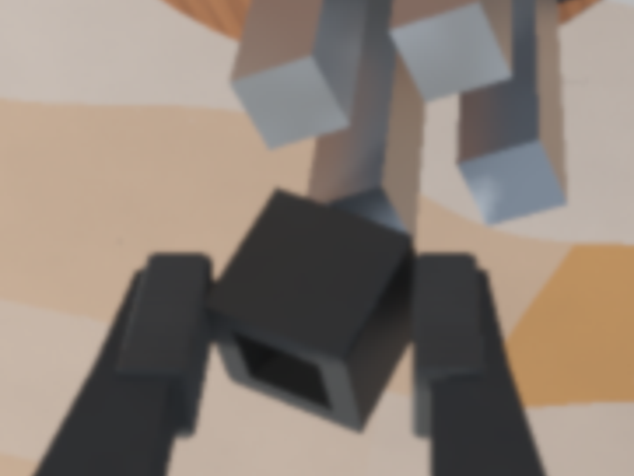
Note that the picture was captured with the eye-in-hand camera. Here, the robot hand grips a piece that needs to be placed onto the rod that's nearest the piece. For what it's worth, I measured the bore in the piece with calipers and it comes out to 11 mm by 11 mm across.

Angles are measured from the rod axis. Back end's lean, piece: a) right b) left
b

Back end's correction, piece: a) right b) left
a

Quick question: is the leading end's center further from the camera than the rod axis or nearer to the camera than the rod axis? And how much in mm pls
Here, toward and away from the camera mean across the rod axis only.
3.8 mm nearer

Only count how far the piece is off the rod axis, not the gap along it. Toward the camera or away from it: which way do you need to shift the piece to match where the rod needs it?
Away

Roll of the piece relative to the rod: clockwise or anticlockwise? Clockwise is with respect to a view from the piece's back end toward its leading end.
Clockwise

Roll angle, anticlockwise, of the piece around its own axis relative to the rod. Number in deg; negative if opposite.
-21.4

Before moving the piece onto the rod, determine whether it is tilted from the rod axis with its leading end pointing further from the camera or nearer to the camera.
Nearer
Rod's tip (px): (360, 227)
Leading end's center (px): (352, 252)
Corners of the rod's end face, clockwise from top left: (303, 208), (382, 185), (415, 246), (339, 266)
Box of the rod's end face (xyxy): [303, 185, 415, 266]
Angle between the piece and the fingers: 33.6°
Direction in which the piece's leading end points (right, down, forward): [0.43, -0.76, 0.49]
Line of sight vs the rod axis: 41.8°
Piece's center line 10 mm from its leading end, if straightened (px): (345, 312)
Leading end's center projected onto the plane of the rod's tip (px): (359, 203)
